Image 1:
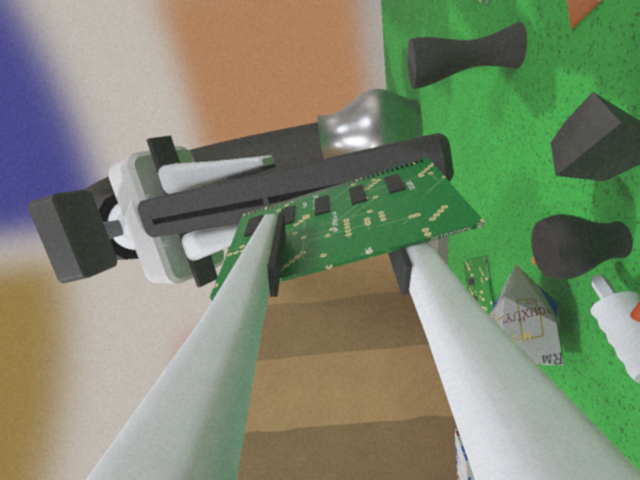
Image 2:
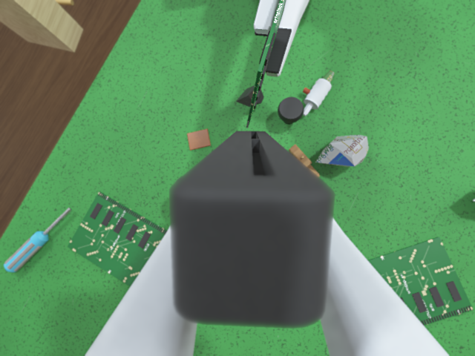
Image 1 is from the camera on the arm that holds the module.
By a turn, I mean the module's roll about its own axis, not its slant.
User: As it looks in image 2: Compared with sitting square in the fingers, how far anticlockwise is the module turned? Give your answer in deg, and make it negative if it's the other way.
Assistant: -17.1
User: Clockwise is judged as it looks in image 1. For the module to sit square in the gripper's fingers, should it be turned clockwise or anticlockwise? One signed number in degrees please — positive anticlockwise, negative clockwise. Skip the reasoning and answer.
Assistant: -17.1
